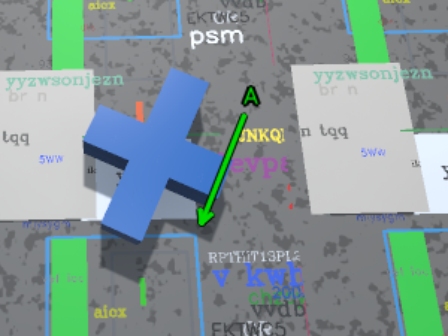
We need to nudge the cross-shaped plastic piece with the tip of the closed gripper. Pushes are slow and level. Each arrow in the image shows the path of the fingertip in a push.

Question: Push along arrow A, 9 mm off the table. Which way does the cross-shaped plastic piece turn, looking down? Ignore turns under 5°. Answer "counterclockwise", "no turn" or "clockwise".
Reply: clockwise
